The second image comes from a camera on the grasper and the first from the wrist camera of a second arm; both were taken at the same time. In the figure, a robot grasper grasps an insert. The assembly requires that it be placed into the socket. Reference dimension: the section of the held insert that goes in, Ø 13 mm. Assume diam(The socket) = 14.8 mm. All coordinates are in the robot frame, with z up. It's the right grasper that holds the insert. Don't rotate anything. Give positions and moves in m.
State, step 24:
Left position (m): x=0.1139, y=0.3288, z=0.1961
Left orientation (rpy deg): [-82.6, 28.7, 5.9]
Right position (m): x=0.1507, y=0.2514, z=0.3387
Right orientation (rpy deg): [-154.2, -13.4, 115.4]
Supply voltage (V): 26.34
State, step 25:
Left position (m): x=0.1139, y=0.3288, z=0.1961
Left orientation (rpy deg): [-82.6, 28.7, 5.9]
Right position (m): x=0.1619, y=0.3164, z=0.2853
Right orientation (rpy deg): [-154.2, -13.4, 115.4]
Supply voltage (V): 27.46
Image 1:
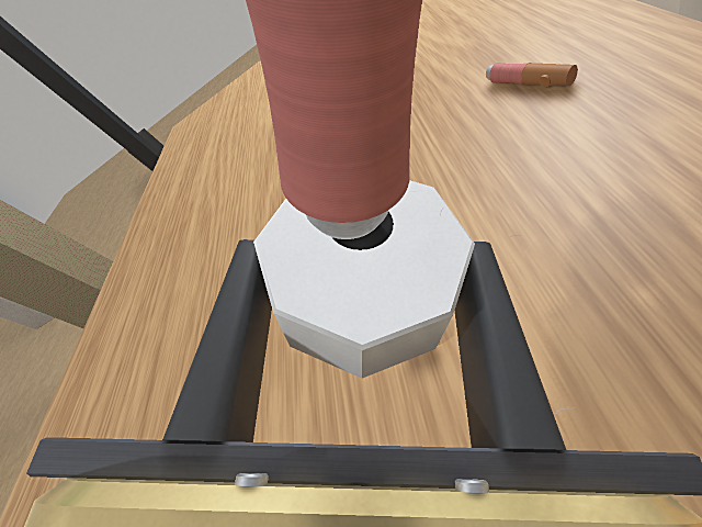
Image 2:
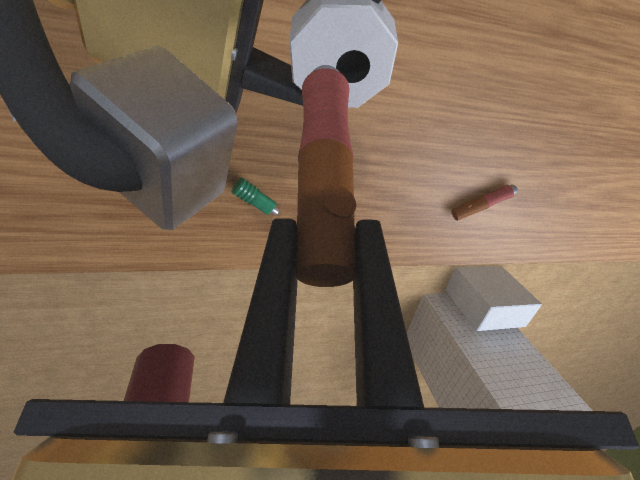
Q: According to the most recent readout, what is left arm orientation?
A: [-82.6, 28.7, 5.9]

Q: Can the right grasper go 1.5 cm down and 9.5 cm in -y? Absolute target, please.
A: x=0.1619, y=0.2214, z=0.2703

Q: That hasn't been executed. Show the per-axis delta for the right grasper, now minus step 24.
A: x=0.0112, y=0.0650, z=-0.0534

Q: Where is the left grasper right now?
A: x=0.1139, y=0.3288, z=0.1961
